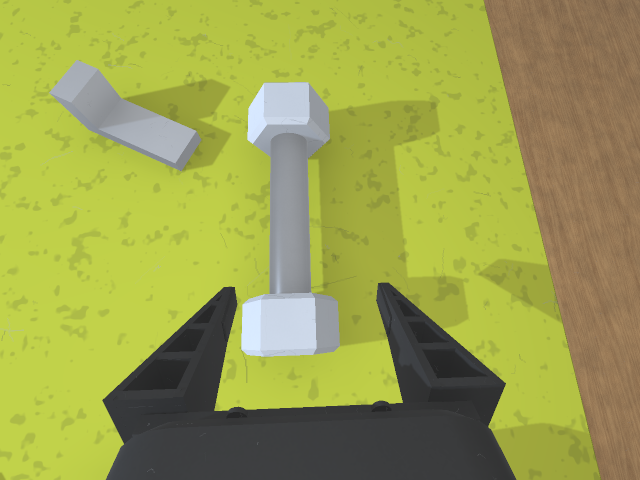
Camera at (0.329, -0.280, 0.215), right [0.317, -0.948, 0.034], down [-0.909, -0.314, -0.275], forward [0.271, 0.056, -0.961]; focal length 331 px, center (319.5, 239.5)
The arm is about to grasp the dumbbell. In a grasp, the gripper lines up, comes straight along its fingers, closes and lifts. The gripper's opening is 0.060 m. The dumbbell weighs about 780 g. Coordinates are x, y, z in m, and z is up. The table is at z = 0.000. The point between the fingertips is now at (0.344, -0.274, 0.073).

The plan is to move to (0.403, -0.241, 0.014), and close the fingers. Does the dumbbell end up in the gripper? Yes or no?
Yes
